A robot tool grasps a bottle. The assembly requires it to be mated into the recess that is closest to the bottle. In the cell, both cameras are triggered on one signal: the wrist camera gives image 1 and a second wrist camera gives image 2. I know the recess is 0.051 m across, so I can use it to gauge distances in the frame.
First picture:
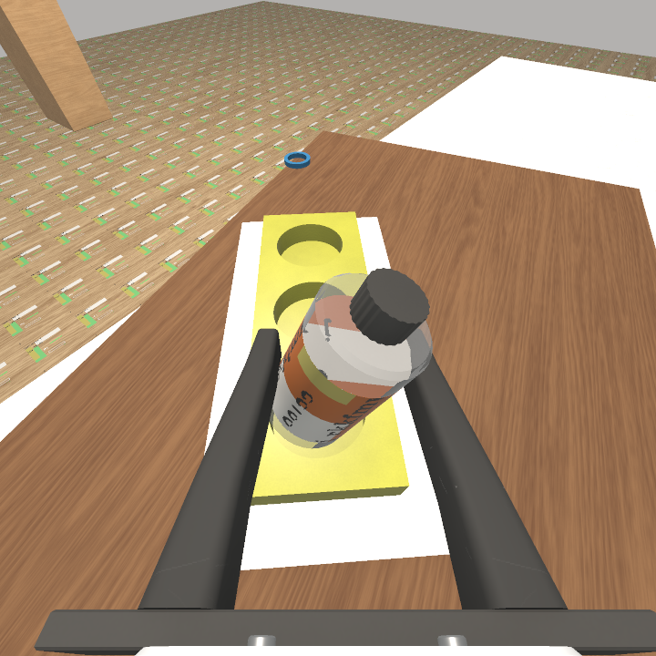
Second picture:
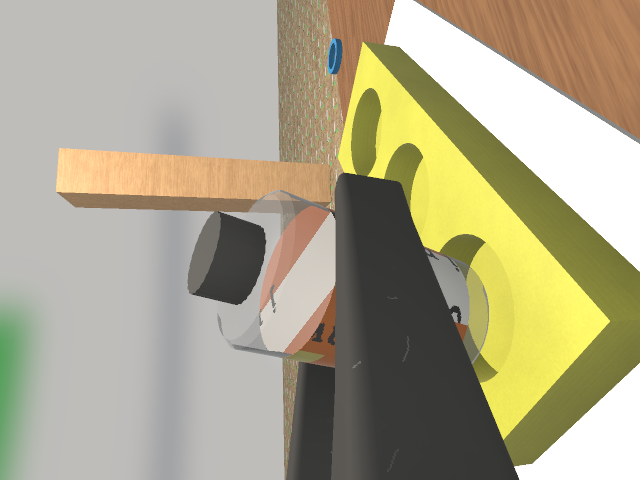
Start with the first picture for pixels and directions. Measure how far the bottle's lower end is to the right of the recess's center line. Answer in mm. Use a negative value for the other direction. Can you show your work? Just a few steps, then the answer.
Leading end at (307, 404), recess at (317, 407)
Gap along the axis ≈ 8.8 mm
Pushed straight in, it lands at (308, 411)
Its miss has a component of 8.9 px to the left
Scale that way ≈ 1.92 px/mm
Offset = 8.9 / 1.92 = 4.6 mm
=> -4.6
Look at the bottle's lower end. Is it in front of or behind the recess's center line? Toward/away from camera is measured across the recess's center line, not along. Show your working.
The first picture: leading end at (307, 404), recess at (317, 407)
The second picture: leading end at (439, 320), recess at (464, 306)
Let g be the gap along the axis, d the offset away from the first picture's camera, and s the offset to the right in the first picture
s ≈ -4.7 mm
In the first picture it looks 1.8 mm out along the axis: 0.39 g + 0.92 d + 0.03 s = 1.8
In the second picture it looks 8.6 mm out along the axis: 0.84 g + 0.38 d - 0.39 s = 8.6
Solving: g = 8.8 mm, d = -1.6 mm
=> in front
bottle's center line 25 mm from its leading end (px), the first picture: (326, 382)
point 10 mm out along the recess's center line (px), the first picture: (316, 399)
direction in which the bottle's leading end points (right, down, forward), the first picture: [-0.37, 0.57, 0.73]
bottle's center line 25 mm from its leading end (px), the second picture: (384, 304)
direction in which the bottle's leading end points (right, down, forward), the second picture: [0.83, 0.29, 0.48]
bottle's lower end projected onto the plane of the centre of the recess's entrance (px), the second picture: (461, 319)
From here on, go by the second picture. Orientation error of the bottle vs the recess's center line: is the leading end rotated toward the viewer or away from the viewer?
away
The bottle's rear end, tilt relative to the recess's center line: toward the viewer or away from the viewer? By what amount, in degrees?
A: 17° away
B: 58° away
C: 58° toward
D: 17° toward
D
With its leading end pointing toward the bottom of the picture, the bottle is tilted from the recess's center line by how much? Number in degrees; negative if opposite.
13
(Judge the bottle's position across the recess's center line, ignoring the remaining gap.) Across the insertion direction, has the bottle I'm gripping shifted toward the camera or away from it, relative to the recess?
It has shifted away from the camera.
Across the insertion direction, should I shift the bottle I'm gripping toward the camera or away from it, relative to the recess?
I should shift it toward the camera.
